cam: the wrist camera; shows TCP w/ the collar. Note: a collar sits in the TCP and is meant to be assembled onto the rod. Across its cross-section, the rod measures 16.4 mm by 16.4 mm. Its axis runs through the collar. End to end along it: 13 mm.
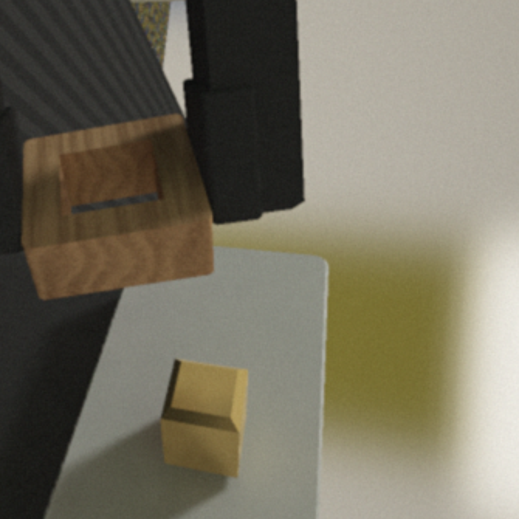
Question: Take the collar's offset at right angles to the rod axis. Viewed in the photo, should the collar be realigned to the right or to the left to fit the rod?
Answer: Right
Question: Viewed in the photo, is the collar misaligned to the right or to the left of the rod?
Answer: Left
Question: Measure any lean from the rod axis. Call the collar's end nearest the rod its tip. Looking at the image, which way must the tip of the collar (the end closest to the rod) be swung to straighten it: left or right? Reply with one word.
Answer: left
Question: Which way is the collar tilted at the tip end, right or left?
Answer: Right
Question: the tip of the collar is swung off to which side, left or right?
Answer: right
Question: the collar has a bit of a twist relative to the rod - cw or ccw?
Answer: ccw
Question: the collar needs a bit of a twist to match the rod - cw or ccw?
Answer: cw
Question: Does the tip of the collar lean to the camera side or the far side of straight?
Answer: It leans to the far side, by 3°.
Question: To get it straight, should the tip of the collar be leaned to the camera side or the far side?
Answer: Lean it 3° to the camera side.
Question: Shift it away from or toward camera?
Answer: Toward
